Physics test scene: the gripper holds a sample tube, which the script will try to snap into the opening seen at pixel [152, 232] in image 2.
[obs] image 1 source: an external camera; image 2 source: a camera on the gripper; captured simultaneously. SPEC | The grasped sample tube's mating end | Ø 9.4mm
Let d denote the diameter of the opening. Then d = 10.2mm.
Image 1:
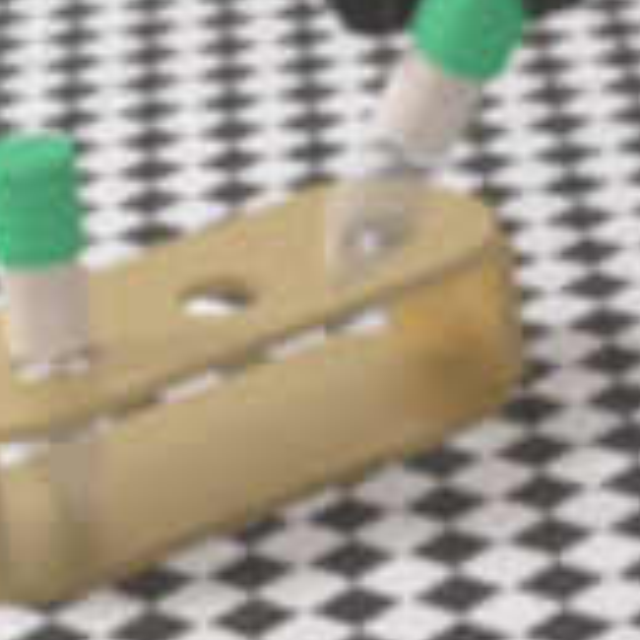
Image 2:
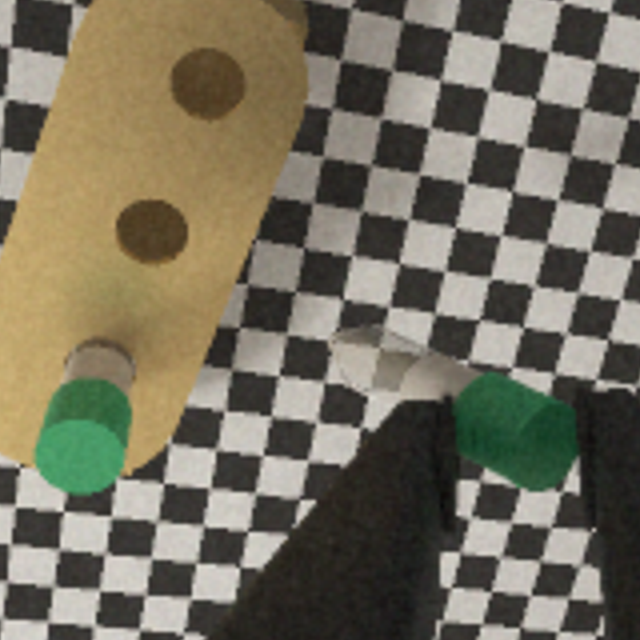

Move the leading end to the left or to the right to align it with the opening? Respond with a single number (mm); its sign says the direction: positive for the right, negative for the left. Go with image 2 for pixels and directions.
-25.7

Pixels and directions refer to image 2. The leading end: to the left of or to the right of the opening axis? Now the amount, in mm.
25.7 mm right

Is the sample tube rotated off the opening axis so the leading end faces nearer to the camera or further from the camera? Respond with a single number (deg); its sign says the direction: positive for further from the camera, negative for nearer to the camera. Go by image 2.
7

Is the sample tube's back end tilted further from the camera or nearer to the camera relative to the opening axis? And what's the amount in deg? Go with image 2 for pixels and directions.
7° nearer

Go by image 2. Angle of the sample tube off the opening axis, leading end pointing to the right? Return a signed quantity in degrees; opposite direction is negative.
-30

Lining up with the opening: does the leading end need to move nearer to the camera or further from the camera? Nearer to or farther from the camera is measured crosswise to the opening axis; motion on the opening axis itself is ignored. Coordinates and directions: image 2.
nearer

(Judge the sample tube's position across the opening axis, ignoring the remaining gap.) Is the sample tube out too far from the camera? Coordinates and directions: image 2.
Yes
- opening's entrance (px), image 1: [220, 294]
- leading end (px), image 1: [336, 284]
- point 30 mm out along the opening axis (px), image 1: [189, 53]
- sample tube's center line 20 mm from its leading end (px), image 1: [407, 145]
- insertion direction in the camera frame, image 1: [0.09, 0.91, 0.40]
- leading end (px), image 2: [333, 340]
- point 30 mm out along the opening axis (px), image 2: [134, 321]
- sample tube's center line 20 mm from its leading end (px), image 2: [418, 382]
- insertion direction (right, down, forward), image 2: [-0.18, -0.42, 0.89]
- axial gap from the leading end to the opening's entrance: 10.3 mm
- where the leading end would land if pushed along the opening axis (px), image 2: [330, 310]
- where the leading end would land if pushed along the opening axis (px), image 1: [346, 368]
